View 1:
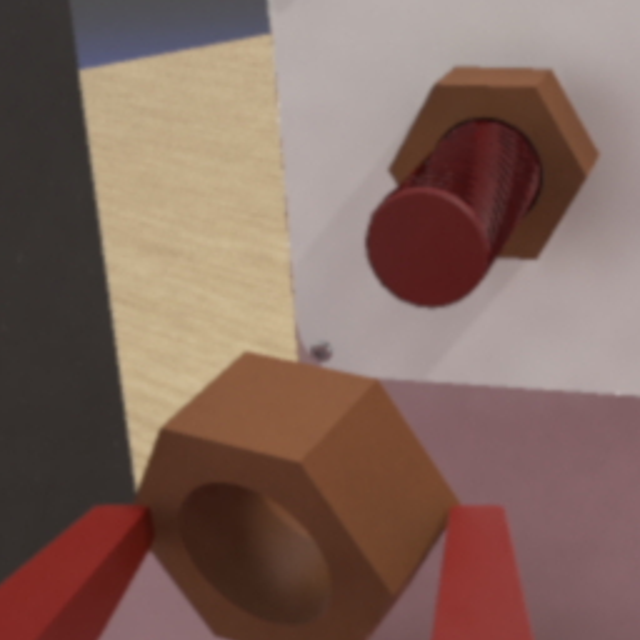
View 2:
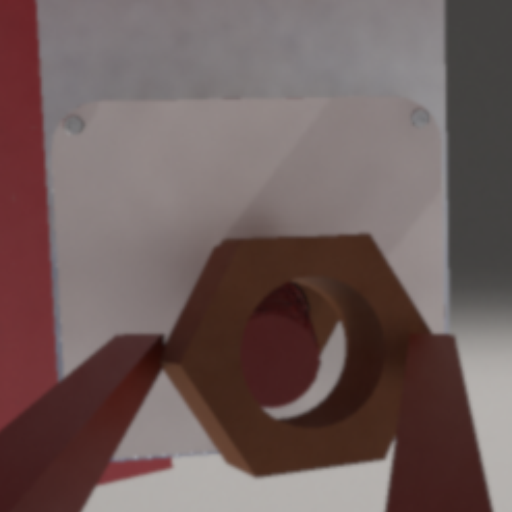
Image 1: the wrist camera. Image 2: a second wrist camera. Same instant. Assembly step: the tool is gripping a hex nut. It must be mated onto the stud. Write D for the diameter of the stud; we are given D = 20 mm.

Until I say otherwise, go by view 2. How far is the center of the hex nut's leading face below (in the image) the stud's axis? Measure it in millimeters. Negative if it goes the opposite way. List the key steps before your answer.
Leading end at (280, 348), stud at (270, 361)
Gap along the axis ≈ 46.9 mm
Pushed straight on, it lands at (271, 292)
Its miss has a component of 68.4 px toward the top of the picture
Scale that way ≈ 5.09 px/mm
Offset = 68.4 / 5.09 = 13.4 mm
Answer: -13.4
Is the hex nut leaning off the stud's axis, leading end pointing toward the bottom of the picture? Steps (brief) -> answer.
Leading end at (280, 348)
10 mm back along its center line: (299, 350)
If it were straight, that would be at (282, 364)
The difference has a component of 12.7 px toward the top of the picture
At about 6.83 px/mm, that's 12.7 / 6.83 = 1.9 mm
Its rear end leans asin(1.9 / 10) = 11° that way, so its leading end points toward the bottom of the picture
Answer: Yes
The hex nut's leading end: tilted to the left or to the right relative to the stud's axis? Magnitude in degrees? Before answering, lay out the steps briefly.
Leading end at (280, 348)
10 mm back along its center line: (299, 350)
If it were straight, that would be at (282, 364)
The difference has a component of 17.4 px to the right
At about 7.05 px/mm, that's 17.4 / 7.05 = 2.5 mm
Its rear end leans asin(2.5 / 10) = 14° that way, so its leading end points to the left
Answer: Left, 14 deg
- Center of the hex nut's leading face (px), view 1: (330, 470)
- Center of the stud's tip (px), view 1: (425, 250)
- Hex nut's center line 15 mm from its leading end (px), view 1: (263, 545)
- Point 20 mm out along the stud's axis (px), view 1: (389, 295)
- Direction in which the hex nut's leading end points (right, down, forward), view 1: [0.43, -0.52, 0.74]
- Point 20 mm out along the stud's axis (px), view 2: (273, 388)
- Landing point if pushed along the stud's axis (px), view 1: (424, 332)
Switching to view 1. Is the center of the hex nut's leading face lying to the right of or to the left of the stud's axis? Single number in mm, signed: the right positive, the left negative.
-0.4
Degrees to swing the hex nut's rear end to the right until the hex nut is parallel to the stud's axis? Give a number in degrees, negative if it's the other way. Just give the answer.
14
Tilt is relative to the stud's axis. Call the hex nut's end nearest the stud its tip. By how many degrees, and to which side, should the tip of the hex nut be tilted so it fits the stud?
14° to the left
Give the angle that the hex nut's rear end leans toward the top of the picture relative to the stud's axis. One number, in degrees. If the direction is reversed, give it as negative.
-11
